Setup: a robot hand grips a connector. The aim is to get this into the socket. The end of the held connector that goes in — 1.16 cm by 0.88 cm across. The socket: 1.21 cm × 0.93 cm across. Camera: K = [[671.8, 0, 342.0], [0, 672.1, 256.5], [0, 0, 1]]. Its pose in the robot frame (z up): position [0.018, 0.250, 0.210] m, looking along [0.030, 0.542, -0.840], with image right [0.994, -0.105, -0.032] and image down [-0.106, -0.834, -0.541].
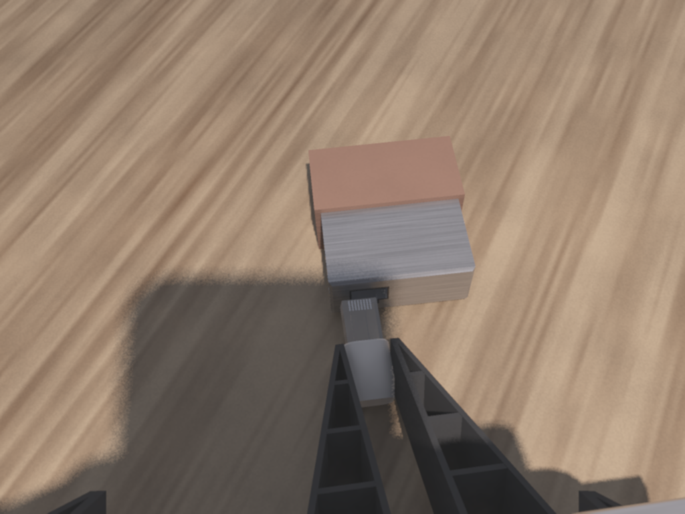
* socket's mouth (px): (369, 294)
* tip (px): (357, 301)
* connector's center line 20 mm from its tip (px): (366, 360)
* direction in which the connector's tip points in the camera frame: [-0.13, -0.91, 0.39]
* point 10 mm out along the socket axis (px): (373, 321)
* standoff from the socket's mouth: 2.2 mm
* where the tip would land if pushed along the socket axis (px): (357, 296)
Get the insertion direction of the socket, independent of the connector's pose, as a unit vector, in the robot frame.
[0.00, 1.00, 0.00]
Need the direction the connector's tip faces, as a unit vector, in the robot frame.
[-0.03, 0.99, 0.17]
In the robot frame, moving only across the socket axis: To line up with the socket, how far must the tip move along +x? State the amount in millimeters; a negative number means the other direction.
4.1
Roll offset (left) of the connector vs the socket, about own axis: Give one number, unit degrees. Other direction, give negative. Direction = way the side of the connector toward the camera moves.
-5
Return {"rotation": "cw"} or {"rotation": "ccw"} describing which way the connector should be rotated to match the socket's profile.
{"rotation": "ccw"}
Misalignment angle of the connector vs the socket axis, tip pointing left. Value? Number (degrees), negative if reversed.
1
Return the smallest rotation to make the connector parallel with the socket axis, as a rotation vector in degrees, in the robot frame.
[-10, 0, -1]
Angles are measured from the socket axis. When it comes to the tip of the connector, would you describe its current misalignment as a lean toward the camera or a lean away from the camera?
Toward
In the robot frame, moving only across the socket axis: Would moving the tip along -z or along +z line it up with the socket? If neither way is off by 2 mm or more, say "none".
none
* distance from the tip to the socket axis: 4.1 mm
